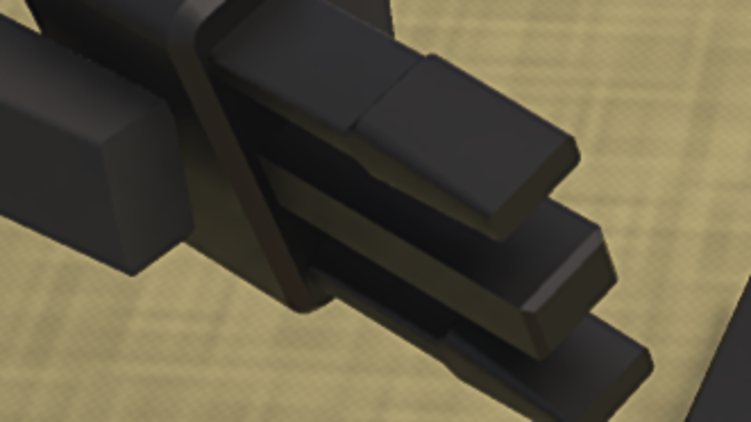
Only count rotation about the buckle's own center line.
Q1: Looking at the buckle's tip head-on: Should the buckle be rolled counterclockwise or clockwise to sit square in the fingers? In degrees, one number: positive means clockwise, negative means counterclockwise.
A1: 13
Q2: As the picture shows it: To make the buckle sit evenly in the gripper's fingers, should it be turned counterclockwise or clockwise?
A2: Clockwise
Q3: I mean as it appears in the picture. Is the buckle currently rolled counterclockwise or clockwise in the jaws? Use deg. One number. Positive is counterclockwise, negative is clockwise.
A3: 13
